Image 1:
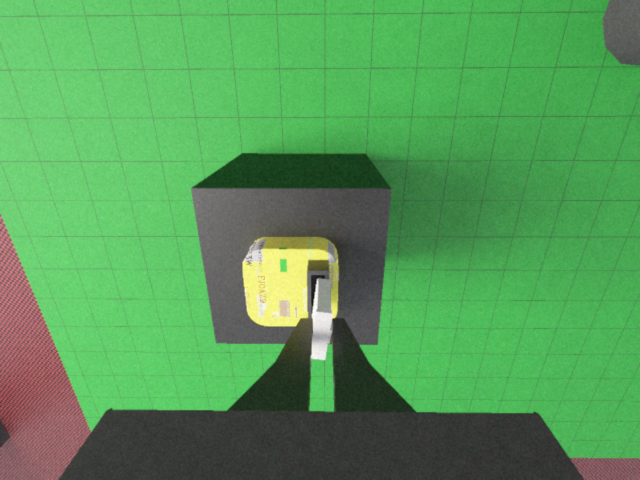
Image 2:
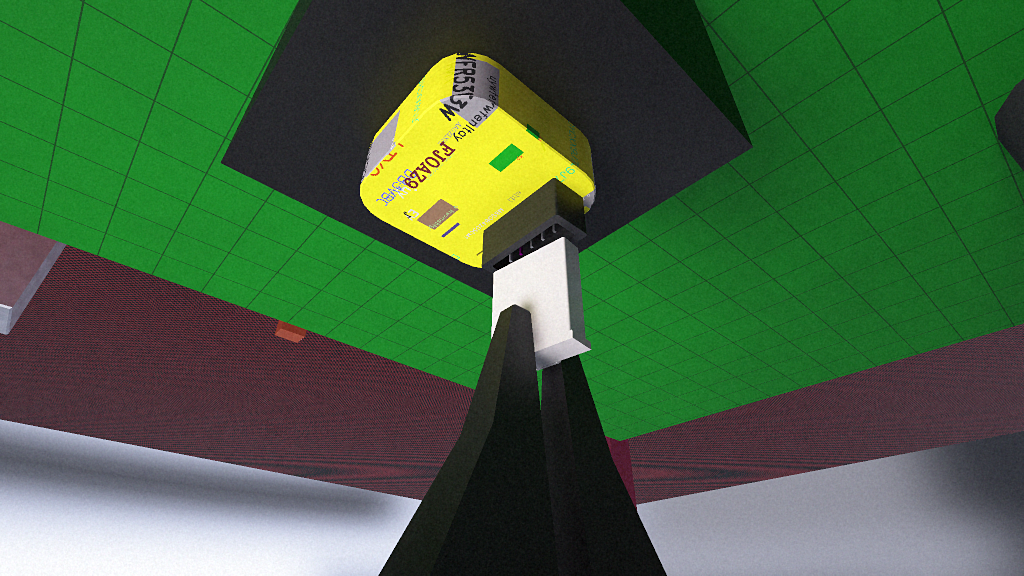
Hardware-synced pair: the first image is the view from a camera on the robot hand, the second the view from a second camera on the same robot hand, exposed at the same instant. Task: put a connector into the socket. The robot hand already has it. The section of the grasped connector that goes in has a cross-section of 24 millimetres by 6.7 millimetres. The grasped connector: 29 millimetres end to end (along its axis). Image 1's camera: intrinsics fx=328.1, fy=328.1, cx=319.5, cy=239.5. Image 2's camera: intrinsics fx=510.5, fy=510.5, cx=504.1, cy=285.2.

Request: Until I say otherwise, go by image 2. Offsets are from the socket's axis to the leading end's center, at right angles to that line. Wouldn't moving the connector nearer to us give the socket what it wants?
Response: Yes
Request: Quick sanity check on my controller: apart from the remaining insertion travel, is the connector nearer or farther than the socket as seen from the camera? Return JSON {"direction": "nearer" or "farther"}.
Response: {"direction": "farther"}
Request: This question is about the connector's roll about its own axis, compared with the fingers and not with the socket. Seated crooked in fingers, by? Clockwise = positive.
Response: +7°
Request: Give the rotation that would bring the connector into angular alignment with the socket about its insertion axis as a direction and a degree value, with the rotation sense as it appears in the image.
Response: anticlockwise 7 deg
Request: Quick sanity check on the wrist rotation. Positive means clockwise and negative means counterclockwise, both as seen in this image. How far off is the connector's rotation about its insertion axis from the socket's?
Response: 7°
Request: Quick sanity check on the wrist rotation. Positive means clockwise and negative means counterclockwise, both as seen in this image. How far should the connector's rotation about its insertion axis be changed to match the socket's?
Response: -7°
